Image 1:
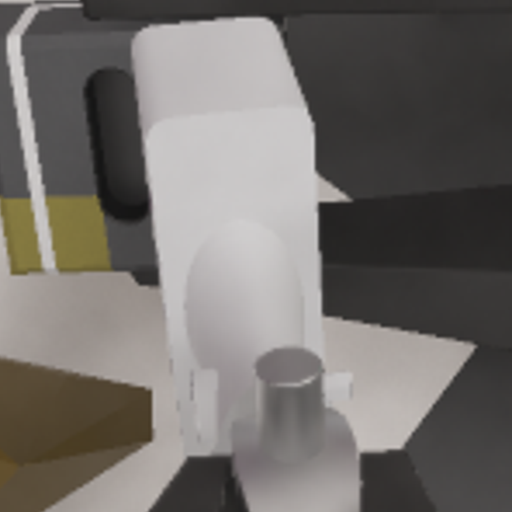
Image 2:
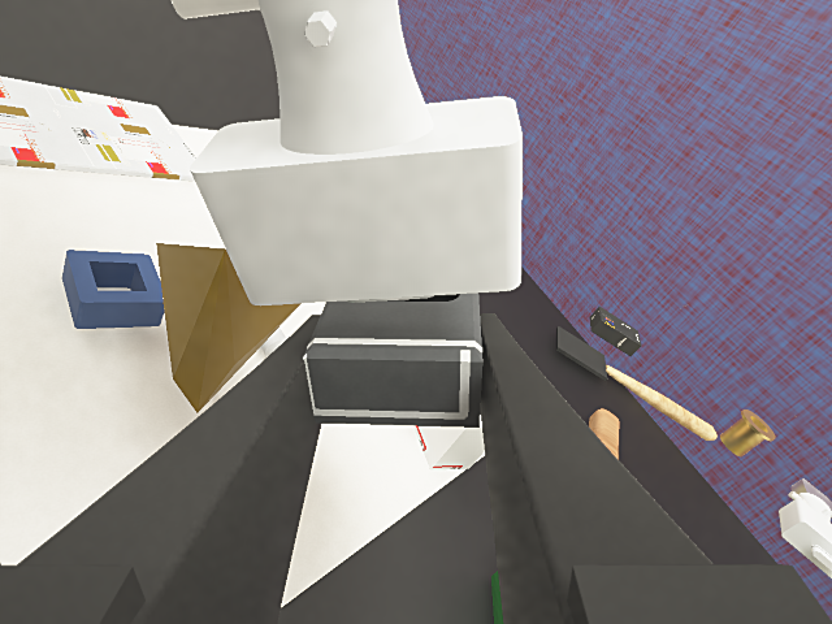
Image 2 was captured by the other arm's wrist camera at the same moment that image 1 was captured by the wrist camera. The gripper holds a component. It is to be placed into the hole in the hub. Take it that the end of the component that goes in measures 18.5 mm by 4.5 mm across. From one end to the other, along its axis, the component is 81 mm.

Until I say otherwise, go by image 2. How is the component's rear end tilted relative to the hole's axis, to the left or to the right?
left
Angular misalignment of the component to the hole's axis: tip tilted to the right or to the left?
right
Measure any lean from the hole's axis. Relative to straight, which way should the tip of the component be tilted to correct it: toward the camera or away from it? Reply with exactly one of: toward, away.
toward
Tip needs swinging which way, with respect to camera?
Toward the camera.
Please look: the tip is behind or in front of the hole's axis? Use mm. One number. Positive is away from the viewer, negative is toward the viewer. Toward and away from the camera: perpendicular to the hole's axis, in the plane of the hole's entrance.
-12.5
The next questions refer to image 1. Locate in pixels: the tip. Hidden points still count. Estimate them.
[215, 185]
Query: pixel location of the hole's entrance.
[118, 149]
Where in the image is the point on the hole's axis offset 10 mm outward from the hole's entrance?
[107, 178]
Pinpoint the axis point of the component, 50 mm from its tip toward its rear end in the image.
[269, 419]
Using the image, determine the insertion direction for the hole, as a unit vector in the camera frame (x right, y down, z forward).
[0.00, -0.53, 0.85]
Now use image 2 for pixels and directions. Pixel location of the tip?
[390, 292]
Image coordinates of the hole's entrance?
[410, 292]
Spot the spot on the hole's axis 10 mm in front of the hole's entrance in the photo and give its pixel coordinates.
[408, 249]
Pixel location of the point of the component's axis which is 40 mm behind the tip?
[341, 64]
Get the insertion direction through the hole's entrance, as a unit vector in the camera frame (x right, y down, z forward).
[0.02, 0.84, 0.54]
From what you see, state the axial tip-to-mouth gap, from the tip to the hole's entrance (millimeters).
7.4 mm
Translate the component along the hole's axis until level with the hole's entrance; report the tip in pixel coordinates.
[392, 326]
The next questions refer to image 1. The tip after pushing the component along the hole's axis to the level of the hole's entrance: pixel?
[220, 163]
